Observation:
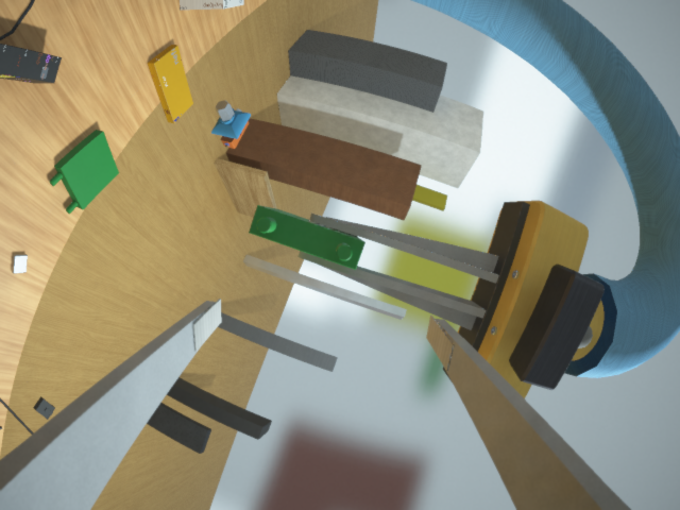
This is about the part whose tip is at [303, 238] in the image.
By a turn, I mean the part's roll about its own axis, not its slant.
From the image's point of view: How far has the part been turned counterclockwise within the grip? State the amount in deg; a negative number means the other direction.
-1
